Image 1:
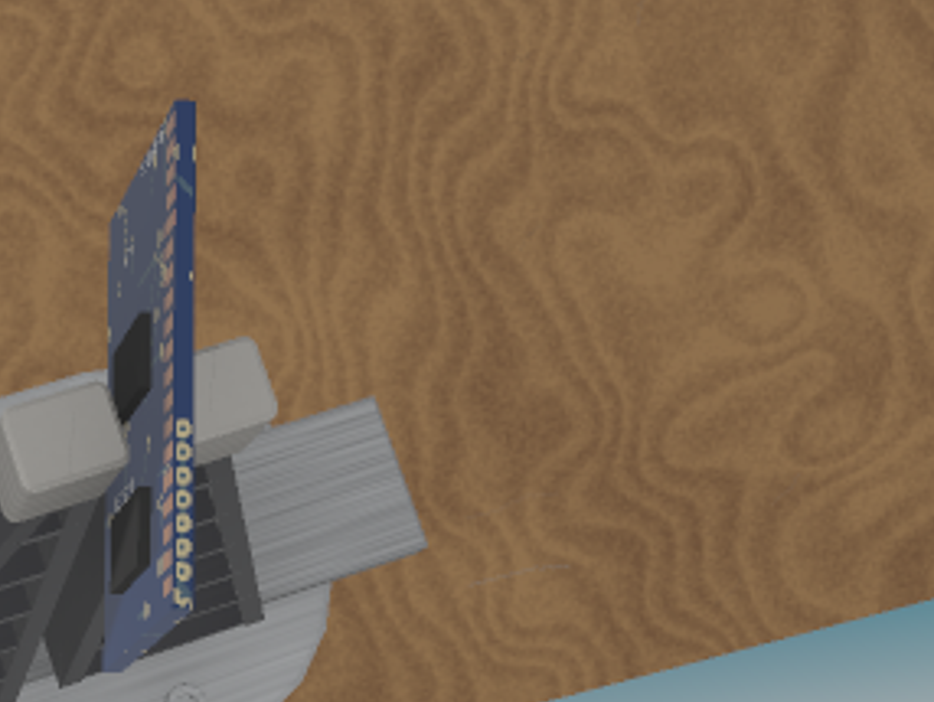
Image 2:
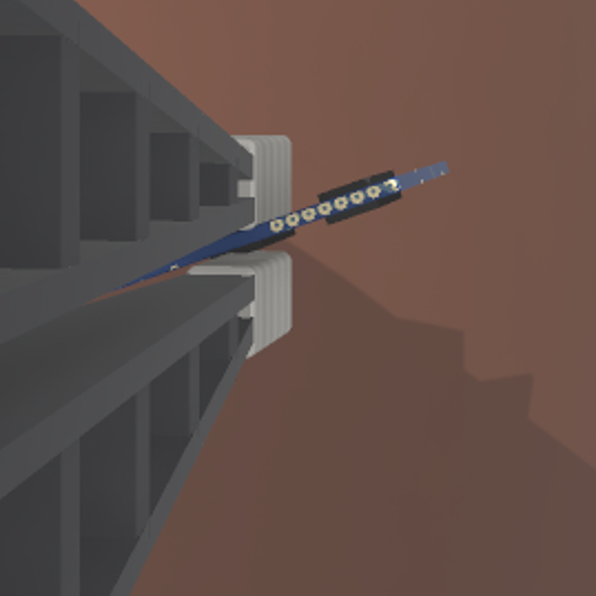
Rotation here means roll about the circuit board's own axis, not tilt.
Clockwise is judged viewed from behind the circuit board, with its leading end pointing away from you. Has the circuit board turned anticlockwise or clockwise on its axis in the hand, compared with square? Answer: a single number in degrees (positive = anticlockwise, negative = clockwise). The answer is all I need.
+19.4
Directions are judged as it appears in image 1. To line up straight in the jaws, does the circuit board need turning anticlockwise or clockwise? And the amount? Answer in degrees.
anticlockwise, 19.4 degrees
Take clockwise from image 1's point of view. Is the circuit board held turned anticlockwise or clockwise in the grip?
clockwise
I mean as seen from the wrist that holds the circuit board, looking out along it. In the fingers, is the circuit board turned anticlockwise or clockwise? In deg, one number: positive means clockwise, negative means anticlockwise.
-19.4
